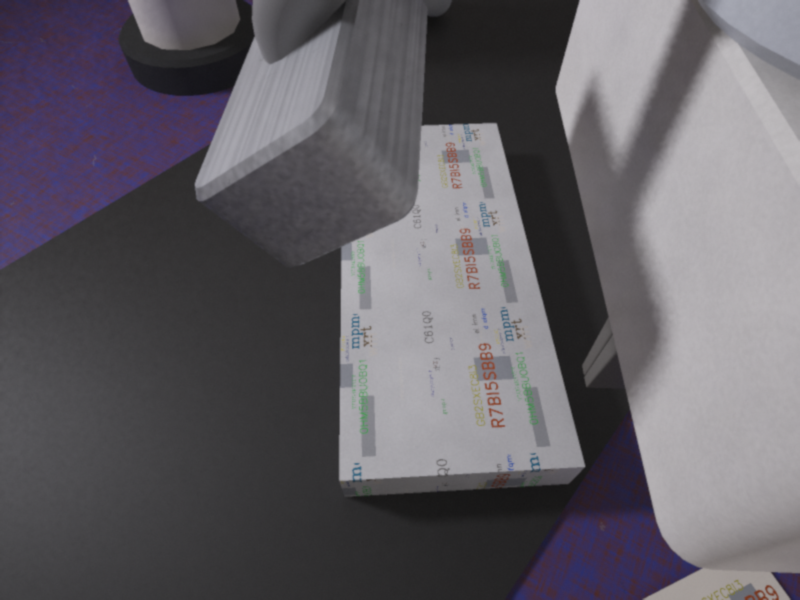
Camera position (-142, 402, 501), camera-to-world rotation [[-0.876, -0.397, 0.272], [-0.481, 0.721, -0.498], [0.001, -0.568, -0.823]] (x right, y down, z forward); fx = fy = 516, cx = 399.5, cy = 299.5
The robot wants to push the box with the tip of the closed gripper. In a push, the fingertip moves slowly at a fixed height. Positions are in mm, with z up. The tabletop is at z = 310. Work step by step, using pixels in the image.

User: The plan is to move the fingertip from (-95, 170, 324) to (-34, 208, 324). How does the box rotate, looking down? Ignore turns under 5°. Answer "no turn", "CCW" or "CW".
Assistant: Center of mass: (435, 273)
Path: (531, 140) to (396, 144)
Looking along the push, its line passes 83 mm right of the center of mass.
Pushing on the right turns it counterclockwise.
Answer: CCW
